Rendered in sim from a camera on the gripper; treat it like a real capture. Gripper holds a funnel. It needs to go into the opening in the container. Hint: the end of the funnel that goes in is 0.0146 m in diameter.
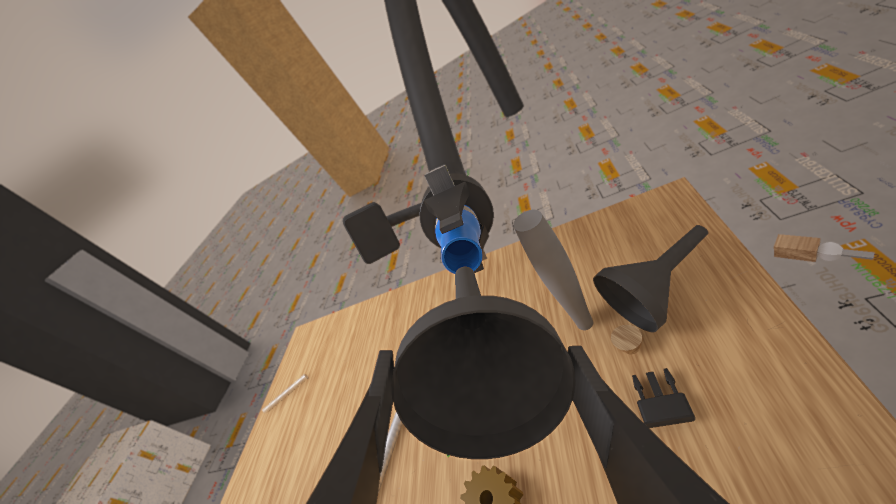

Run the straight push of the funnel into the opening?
Yes. It's lined up and straight, so slide it straight in.

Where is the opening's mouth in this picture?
(461, 256)

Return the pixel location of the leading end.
(464, 275)

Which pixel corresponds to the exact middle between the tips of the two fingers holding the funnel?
(480, 366)

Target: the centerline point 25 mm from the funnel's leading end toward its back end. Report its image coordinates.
(468, 295)

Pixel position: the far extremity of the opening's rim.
(464, 272)

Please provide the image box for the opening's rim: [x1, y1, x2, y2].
[444, 239, 479, 273]

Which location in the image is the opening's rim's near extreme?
(459, 240)

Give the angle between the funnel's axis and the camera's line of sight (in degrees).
25

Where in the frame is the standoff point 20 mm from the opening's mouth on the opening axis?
(463, 268)

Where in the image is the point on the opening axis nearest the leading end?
(464, 275)

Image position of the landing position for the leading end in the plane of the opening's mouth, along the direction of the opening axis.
(461, 256)
